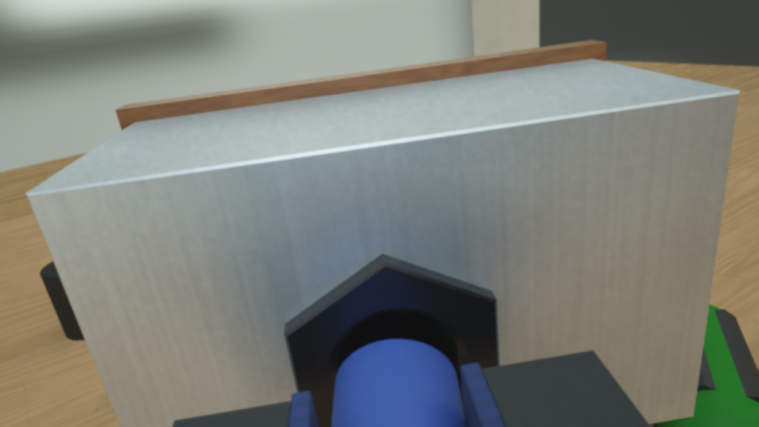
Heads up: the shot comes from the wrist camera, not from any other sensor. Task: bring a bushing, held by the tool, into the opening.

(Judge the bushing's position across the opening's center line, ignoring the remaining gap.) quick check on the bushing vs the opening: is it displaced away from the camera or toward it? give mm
away from the camera, 0.6 mm
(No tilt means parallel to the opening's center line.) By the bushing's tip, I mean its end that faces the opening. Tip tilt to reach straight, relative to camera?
4° away from the camera.
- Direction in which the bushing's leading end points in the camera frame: [-0.01, -0.45, 0.89]
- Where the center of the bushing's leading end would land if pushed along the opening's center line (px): [393, 373]
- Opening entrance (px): [398, 368]
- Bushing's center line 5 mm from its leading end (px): [397, 415]
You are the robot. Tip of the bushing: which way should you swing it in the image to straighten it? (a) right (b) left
b
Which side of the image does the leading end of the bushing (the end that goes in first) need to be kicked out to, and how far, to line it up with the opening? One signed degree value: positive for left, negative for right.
6°
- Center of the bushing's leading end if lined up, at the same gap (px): [401, 382]
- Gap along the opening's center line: 2.9 mm
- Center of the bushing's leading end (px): [396, 386]
